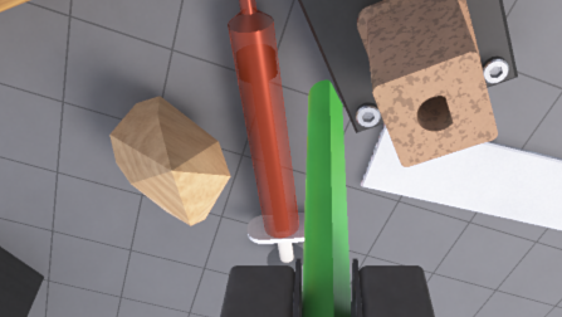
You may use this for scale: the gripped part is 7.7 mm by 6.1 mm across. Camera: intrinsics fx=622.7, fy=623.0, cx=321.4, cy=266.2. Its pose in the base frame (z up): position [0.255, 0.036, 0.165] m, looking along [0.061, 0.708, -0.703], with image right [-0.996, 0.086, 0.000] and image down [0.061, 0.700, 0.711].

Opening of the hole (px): (437, 114)
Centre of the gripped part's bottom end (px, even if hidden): (326, 95)
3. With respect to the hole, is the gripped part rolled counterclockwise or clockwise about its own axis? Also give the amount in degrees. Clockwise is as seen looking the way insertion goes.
Counterclockwise, 3°
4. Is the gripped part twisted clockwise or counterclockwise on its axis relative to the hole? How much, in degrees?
Counterclockwise, 3°
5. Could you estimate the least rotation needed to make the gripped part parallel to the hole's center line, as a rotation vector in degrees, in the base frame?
[0, 0, 0]
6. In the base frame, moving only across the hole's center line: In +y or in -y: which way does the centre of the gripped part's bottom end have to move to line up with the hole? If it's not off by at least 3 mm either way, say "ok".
+y
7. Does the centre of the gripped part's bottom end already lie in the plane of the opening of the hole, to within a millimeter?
Yes
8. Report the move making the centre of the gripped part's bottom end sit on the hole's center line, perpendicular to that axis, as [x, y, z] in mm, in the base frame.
[-23.4, 6.5, 0.0]
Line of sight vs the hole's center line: 33°
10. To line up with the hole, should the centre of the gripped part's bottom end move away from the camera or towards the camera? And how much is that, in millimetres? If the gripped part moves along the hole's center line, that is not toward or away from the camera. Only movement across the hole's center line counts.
Away, 8.8 mm
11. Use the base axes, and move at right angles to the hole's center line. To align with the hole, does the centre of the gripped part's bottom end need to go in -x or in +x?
-x
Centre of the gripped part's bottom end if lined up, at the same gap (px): (437, 114)
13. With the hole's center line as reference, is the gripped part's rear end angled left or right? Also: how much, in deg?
0°
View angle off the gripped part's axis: 30°
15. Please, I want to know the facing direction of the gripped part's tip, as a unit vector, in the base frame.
[0.00, 0.00, -1.00]
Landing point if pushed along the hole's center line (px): (326, 95)
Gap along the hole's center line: 0.2 mm
